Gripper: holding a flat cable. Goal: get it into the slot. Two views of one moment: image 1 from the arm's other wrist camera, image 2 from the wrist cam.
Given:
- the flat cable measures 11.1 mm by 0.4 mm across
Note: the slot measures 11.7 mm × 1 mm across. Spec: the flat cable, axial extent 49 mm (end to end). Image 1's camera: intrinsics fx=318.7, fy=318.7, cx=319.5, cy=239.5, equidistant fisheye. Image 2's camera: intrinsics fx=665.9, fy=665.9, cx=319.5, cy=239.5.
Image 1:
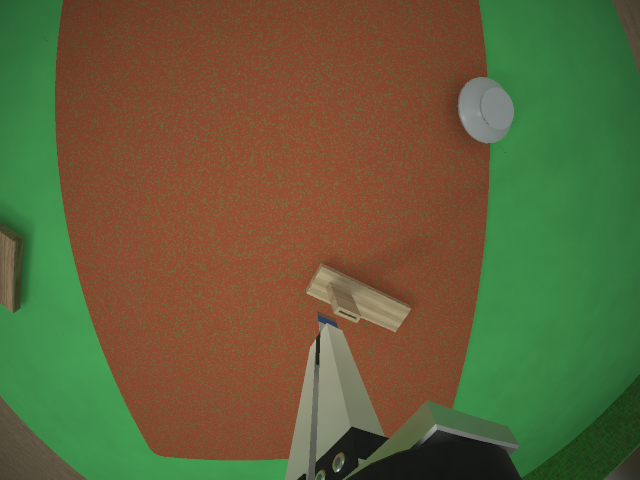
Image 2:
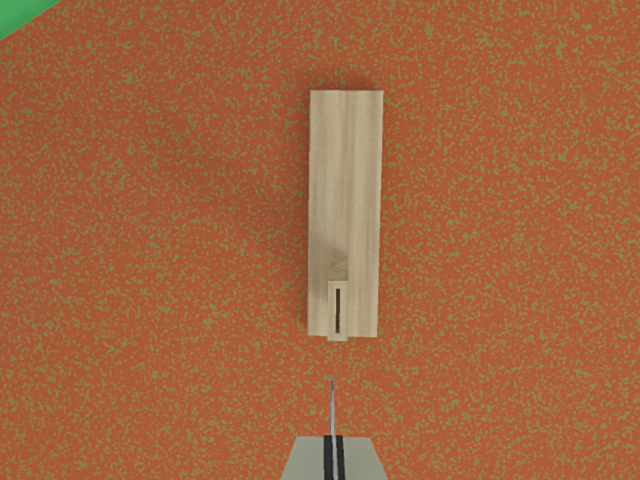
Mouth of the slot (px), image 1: (347, 315)
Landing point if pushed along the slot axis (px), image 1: (322, 302)
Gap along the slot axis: 15.1 mm
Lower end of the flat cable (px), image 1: (326, 315)
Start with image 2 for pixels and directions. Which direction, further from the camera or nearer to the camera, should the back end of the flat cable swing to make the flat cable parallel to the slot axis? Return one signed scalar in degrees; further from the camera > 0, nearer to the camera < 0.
0
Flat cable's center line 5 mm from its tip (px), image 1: (327, 320)
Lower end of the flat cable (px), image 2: (331, 397)
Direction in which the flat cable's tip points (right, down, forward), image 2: [0.00, -0.15, 0.99]
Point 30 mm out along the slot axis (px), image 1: (359, 344)
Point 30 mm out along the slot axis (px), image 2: (336, 346)
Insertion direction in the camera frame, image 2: [0.04, -0.15, 0.99]
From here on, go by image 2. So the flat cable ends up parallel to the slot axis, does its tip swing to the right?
Yes
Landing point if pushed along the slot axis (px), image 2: (332, 375)
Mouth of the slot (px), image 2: (337, 311)
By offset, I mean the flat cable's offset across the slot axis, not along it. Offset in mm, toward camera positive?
-17.3 mm
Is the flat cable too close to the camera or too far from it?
Too far
